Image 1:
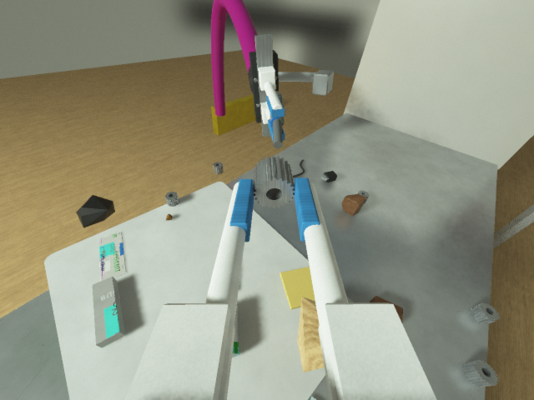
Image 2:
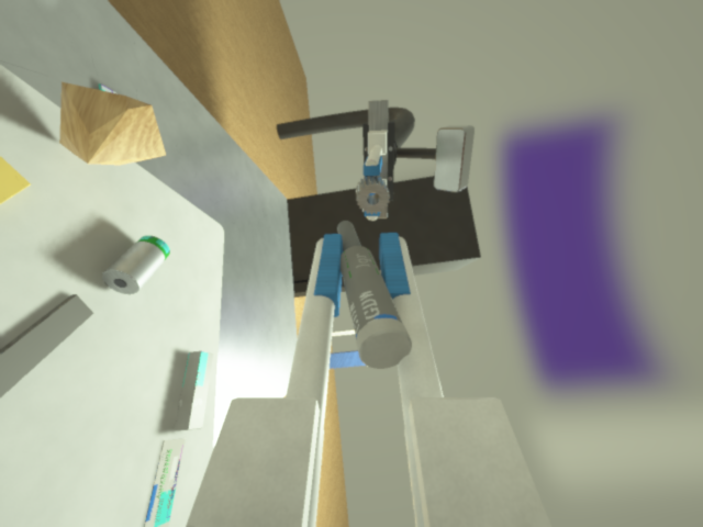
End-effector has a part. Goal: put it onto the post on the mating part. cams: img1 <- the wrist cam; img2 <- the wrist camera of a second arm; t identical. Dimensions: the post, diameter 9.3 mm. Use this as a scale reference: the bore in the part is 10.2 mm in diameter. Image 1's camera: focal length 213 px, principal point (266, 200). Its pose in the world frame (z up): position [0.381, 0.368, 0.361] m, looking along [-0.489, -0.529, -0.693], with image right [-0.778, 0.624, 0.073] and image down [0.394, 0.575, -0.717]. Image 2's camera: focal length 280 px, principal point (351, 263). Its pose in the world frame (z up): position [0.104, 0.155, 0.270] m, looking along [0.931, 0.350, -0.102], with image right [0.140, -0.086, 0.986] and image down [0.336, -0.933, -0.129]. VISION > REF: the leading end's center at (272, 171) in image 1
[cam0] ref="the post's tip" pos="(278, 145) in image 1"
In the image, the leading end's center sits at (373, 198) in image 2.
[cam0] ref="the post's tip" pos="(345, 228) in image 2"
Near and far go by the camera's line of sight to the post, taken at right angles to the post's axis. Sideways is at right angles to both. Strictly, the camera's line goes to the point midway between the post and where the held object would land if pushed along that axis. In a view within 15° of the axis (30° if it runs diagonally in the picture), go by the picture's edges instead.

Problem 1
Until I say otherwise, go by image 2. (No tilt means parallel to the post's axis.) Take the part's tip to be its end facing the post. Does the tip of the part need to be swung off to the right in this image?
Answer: Yes.
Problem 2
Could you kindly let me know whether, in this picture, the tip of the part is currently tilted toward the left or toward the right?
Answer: The tip is tilted toward the left.
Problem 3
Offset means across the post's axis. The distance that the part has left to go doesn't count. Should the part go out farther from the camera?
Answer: No
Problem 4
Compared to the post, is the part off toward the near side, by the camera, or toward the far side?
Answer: Toward the far side, 18 mm.
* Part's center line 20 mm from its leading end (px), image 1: (273, 190)
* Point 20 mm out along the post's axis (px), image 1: (278, 158)
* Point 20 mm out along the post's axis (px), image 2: (341, 216)
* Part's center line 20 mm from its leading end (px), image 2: (371, 190)
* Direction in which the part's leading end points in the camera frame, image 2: [0.01, 0.54, -0.84]
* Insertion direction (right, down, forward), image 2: [0.15, 0.50, -0.86]
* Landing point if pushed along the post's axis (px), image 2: (396, 231)
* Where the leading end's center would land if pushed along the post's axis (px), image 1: (271, 117)
